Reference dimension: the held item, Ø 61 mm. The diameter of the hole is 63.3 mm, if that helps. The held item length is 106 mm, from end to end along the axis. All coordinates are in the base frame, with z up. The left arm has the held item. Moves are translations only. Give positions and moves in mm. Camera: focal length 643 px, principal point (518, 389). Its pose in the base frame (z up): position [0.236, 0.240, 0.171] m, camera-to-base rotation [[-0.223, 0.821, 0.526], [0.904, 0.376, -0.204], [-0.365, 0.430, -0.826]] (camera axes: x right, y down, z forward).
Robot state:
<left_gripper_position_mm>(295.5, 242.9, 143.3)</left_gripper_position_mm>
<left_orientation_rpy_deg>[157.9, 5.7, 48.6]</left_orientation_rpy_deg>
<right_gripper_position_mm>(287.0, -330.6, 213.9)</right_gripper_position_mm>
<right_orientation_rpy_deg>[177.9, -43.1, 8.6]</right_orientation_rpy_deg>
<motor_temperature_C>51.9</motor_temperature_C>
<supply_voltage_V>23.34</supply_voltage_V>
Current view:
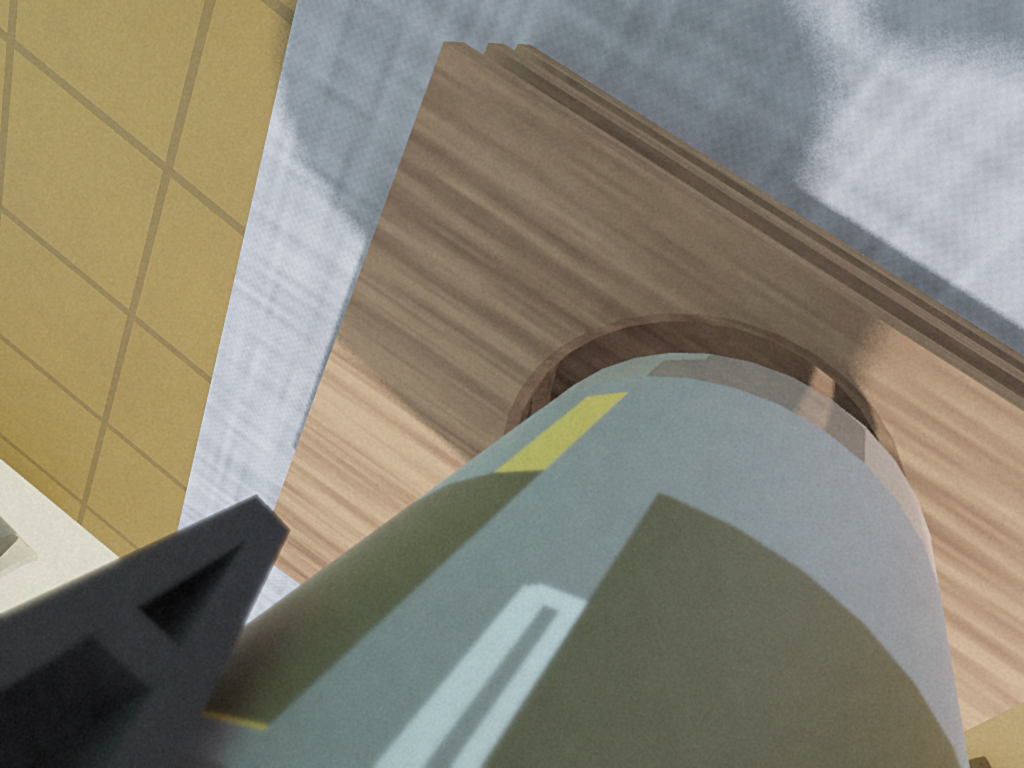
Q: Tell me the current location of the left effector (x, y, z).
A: (295.5, 242.9, 143.3)

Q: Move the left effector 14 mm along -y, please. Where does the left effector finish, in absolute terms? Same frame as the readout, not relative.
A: (295.5, 228.9, 143.3)

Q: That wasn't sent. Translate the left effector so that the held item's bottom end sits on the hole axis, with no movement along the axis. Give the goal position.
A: (298.0, 239.4, 143.3)

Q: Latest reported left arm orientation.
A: [157.9, 5.7, 48.6]
